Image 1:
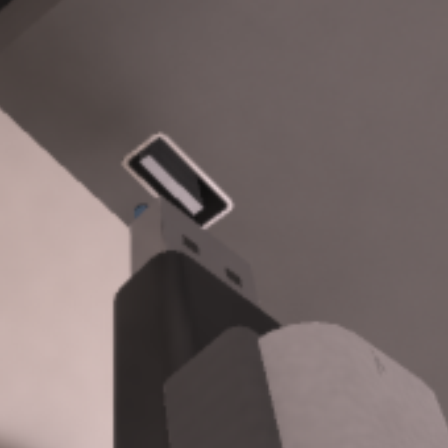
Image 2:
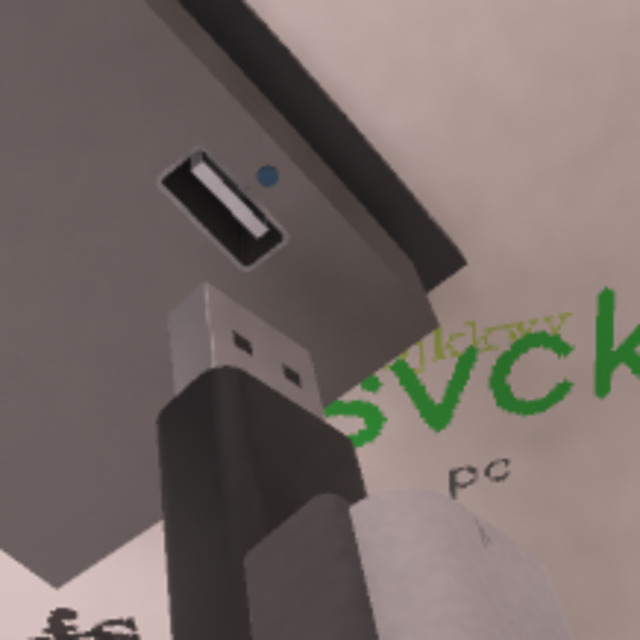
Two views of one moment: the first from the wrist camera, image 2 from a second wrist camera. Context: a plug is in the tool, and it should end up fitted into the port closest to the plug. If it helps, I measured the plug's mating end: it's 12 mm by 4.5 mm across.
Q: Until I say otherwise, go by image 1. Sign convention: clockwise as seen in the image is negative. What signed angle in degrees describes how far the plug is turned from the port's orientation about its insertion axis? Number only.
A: 8
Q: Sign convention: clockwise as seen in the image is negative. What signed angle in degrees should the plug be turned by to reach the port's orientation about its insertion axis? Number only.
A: -8
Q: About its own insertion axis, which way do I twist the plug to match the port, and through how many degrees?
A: Clockwise, through 8 degrees.
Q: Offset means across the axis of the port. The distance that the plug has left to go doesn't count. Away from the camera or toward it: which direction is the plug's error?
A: Toward the camera.
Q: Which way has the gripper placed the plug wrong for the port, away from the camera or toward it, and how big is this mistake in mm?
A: Toward the camera, 3.4 mm.
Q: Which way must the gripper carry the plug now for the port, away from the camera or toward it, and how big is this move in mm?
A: Away from the camera, 3.4 mm.
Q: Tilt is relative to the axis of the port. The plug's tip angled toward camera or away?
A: away
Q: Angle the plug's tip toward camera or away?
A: toward
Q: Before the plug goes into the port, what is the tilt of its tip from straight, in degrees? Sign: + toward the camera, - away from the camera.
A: -6°
